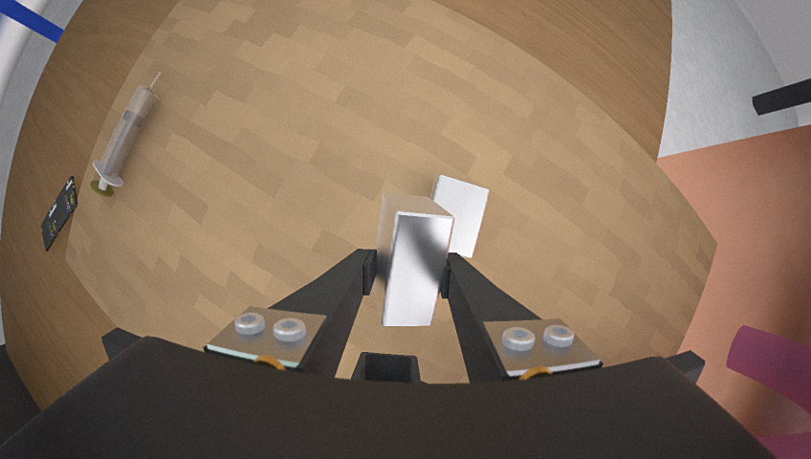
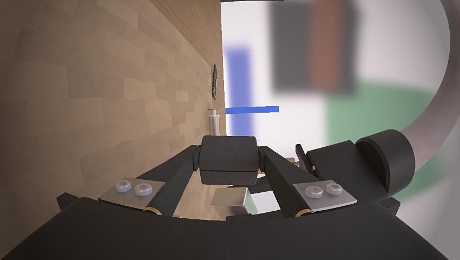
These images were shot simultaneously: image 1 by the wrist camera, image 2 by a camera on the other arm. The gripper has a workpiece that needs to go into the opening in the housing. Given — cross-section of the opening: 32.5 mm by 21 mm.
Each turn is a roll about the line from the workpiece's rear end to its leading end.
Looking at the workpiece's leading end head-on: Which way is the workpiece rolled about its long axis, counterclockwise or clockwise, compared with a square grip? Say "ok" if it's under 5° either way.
Clockwise
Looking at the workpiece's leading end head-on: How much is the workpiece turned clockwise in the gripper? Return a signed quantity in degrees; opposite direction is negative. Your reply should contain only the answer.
13.2
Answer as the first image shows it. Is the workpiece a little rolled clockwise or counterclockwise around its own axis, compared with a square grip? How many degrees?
Counterclockwise, 13.2°
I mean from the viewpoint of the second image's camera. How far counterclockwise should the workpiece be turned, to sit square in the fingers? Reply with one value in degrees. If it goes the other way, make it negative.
13.2
